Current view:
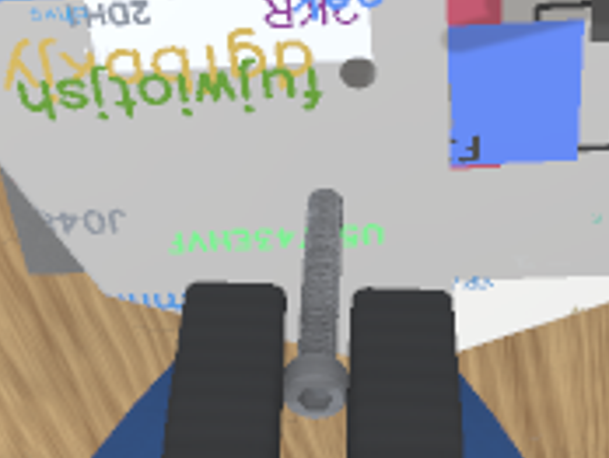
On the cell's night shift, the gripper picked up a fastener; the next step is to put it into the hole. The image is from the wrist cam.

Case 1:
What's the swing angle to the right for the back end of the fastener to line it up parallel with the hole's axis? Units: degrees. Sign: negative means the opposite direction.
1
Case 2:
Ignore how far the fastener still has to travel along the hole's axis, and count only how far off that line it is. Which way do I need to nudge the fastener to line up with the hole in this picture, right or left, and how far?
Right, 2.5 mm
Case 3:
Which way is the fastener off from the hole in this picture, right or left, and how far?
Left, 2.5 mm
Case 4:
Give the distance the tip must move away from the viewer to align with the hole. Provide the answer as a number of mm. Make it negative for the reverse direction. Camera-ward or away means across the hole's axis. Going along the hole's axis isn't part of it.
0.2
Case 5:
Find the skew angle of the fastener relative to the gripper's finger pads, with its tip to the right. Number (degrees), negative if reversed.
1
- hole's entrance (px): [358, 73]
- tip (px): [325, 201]
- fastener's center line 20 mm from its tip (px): [316, 376]
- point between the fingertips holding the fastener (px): [317, 335]
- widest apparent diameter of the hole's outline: 37 px
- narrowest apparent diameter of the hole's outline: 31 px
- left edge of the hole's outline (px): [339, 72]
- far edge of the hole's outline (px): [357, 88]
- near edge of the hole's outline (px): [358, 57]
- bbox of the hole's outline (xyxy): [339, 57, 376, 88]
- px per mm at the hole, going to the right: 11.2
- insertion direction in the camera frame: [0.04, -0.73, 0.68]
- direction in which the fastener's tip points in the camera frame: [0.05, -0.73, 0.68]
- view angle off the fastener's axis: 40°
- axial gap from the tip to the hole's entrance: 18.1 mm
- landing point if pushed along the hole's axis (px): [330, 70]
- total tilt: 1°
